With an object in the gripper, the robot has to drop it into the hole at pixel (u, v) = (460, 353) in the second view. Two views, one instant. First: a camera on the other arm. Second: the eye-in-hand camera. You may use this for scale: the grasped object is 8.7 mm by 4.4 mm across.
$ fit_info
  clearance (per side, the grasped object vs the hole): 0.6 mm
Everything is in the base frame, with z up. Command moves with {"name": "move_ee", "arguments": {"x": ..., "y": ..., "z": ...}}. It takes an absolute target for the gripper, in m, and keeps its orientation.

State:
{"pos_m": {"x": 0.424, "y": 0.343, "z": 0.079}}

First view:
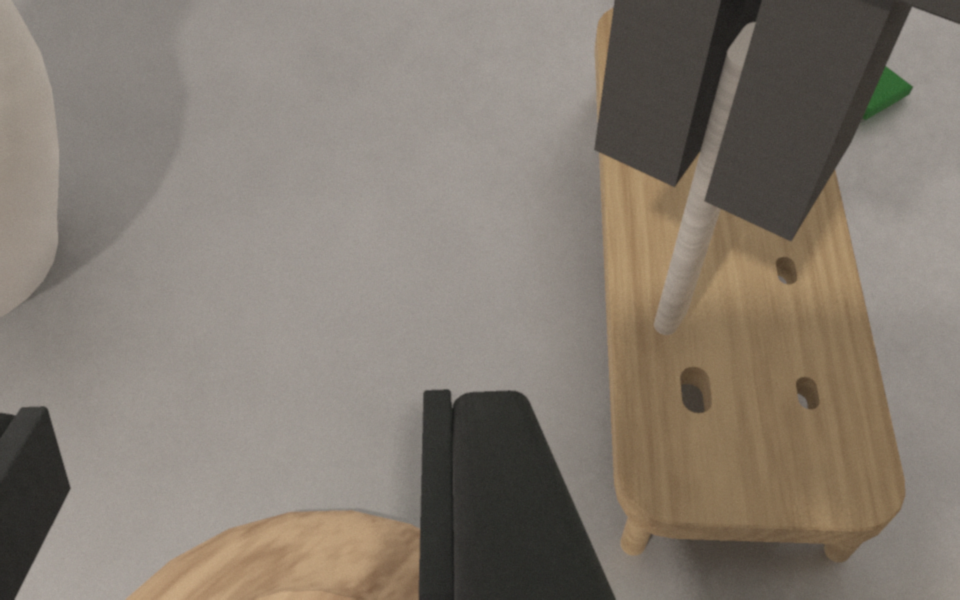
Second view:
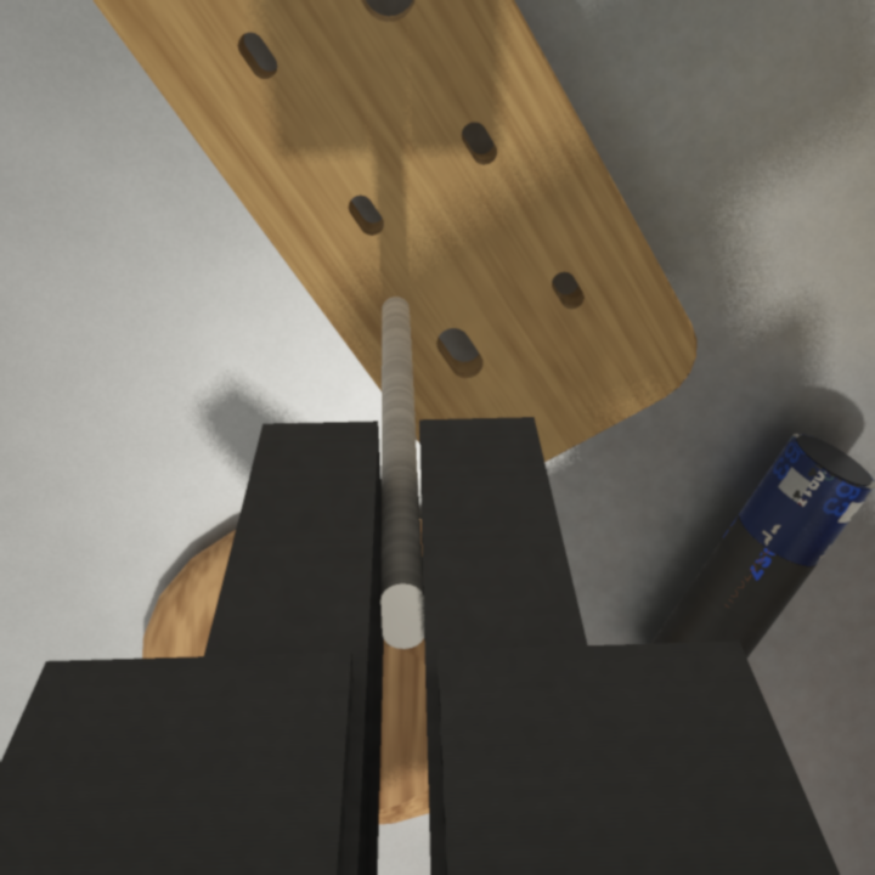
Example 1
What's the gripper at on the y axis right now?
0.343
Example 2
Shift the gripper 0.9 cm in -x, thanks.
{"name": "move_ee", "arguments": {"x": 0.415, "y": 0.343, "z": 0.079}}
